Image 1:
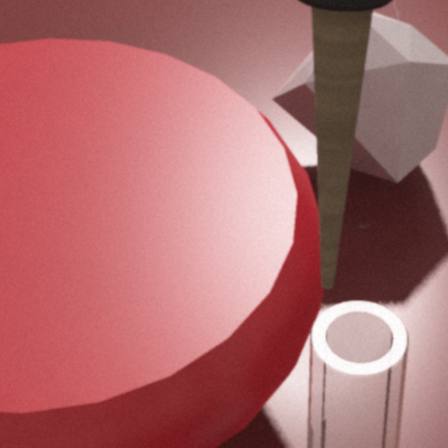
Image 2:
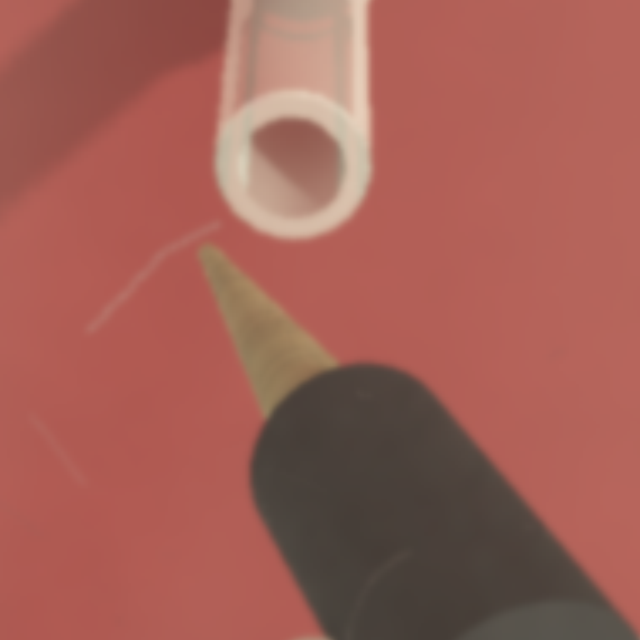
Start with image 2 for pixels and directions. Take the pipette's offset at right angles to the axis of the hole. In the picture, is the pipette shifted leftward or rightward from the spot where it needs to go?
It's shifted leftward.
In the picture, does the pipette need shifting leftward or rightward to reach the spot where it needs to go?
It needs shifting rightward.
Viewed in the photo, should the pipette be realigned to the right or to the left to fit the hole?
Right
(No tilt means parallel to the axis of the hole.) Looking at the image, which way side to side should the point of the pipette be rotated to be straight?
Right
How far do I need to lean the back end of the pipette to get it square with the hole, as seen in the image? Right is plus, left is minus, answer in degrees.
-15°
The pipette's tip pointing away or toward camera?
away
